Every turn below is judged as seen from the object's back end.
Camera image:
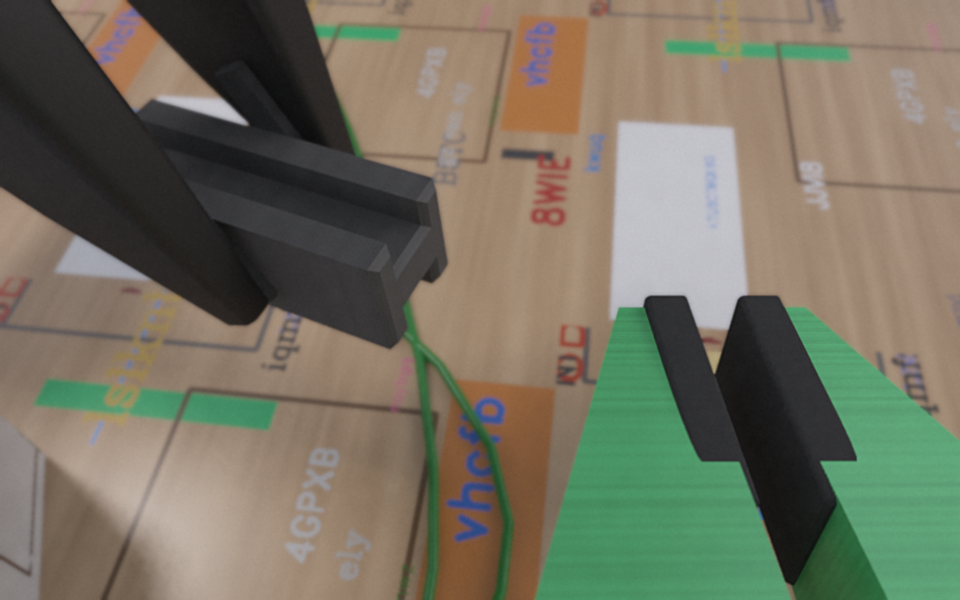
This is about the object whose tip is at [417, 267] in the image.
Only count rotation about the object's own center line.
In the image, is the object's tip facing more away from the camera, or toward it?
toward

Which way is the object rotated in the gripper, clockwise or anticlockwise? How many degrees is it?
0°
